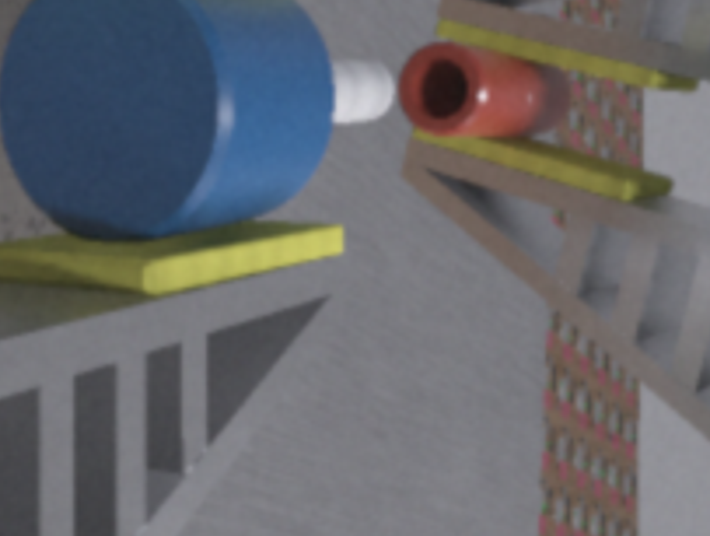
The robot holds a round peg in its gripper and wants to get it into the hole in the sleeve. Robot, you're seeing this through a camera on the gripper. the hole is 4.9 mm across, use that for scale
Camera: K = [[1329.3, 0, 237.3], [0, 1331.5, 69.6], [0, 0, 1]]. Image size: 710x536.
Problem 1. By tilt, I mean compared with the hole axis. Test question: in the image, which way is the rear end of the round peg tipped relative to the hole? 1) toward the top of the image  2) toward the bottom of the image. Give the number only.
2
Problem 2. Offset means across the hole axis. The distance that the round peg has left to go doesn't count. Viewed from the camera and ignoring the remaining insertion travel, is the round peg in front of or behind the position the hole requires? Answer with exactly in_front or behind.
behind
